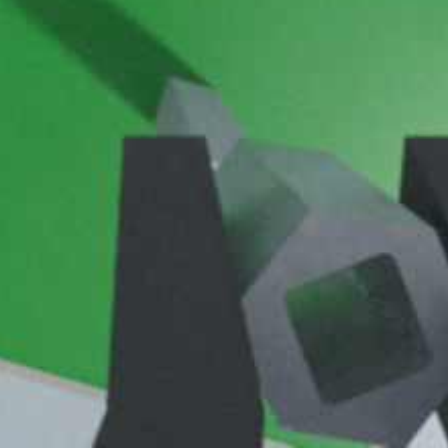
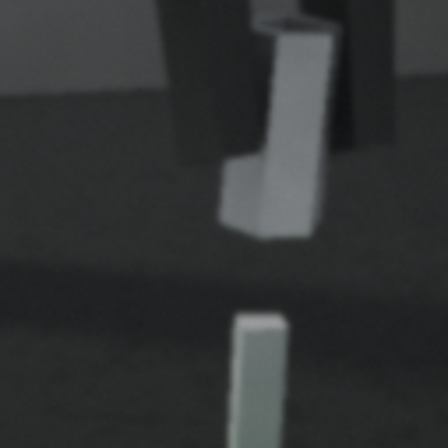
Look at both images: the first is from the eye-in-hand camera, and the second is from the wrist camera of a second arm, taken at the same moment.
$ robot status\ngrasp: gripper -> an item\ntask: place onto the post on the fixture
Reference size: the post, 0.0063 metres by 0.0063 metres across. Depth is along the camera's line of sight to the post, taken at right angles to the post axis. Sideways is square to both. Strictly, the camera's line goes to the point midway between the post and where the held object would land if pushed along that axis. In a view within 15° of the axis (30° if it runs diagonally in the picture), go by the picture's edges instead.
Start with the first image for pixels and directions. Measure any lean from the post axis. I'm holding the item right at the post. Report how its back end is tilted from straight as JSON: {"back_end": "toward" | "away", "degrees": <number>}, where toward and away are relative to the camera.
{"back_end": "toward", "degrees": 5}
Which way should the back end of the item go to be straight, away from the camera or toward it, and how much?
Away from the camera, 5 degrees.
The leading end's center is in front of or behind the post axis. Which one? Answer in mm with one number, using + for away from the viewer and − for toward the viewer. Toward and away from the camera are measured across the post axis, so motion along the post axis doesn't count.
-2.2
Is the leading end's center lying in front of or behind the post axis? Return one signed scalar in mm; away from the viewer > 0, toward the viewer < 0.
-2.2
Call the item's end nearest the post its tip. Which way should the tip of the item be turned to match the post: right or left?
Right
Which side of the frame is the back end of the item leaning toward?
Right
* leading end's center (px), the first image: (273, 222)
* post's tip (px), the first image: (230, 203)
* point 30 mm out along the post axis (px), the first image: (295, 344)
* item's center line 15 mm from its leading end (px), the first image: (315, 275)
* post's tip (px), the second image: (261, 321)
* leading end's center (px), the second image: (270, 222)
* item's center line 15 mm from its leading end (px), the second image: (281, 112)
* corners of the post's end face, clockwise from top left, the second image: (235, 315), (279, 315), (288, 328), (242, 329)
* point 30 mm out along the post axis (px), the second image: (274, 106)
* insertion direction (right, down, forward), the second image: [-0.01, 0.93, 0.36]
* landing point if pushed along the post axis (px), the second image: (263, 329)
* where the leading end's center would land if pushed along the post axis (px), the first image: (243, 168)
